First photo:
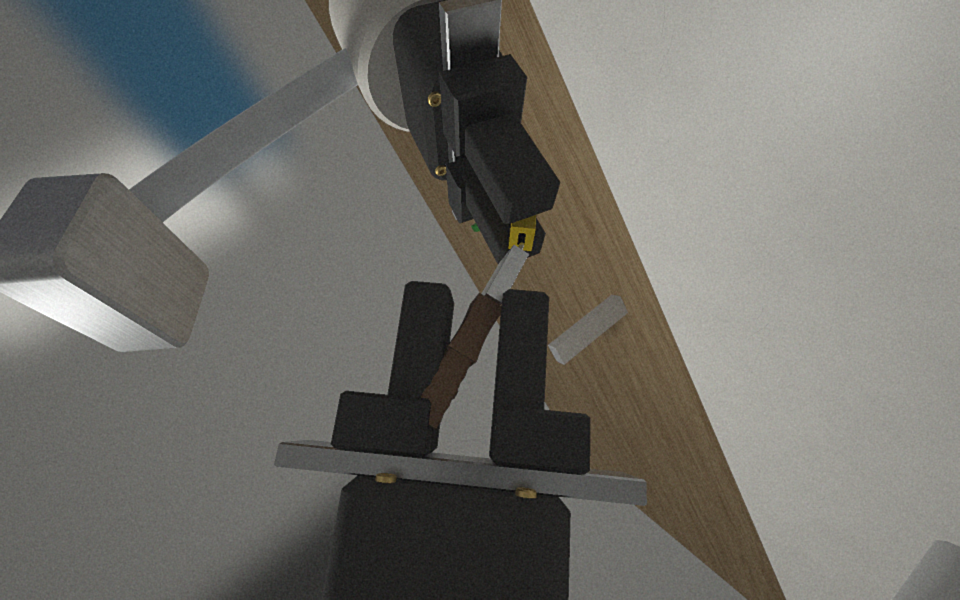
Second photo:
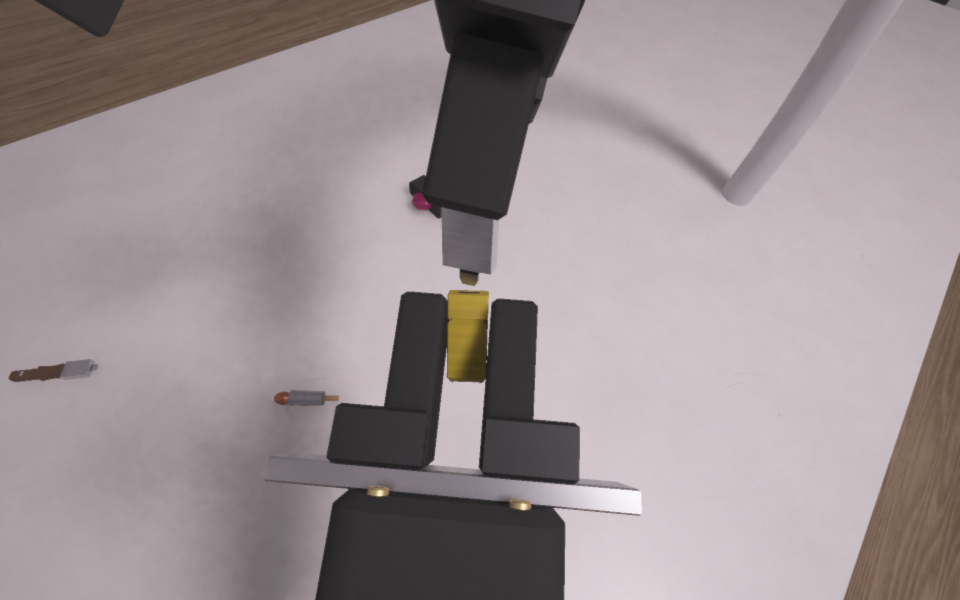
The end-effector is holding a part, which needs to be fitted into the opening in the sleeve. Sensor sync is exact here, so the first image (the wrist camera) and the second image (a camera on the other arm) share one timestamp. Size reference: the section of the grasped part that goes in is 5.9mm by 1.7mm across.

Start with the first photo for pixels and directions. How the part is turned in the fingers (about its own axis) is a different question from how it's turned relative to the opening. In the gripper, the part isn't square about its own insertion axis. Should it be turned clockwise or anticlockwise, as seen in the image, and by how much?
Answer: anticlockwise, 18.1°
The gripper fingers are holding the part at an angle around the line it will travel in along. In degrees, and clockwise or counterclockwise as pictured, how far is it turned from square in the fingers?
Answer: 18.1 degrees, clockwise
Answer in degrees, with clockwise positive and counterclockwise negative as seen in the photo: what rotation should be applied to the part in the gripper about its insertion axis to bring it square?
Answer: -18.1°
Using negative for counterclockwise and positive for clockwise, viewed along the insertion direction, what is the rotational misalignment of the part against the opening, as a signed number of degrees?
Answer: +18.3°
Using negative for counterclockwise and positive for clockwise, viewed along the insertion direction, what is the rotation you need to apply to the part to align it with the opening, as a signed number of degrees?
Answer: -18.3°
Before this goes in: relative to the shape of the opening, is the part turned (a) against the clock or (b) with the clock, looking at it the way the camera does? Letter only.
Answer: b
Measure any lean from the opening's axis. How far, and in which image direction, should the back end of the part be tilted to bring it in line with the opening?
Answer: 19.8° to the right
